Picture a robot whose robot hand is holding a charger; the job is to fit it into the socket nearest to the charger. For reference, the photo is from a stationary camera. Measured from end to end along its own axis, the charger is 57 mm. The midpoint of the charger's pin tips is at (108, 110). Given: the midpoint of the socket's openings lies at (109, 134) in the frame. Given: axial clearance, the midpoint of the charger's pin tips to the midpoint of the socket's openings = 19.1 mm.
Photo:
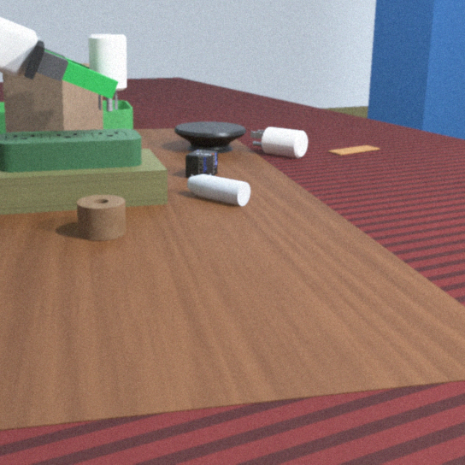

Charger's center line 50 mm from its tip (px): (107, 44)
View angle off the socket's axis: 80°
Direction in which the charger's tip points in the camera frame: [-0.01, 0.98, 0.21]
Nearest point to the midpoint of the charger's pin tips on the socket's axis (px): (108, 110)
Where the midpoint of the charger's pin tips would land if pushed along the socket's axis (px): (109, 134)
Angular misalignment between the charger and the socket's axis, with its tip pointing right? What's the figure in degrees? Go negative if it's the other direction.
0
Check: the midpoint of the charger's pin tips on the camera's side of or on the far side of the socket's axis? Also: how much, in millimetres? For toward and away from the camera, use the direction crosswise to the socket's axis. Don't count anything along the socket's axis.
Hard to tell from this view: somewhere between 9.0 mm to the camera's side and 9.0 mm to the far side. I'd look again from closer, or from another side.
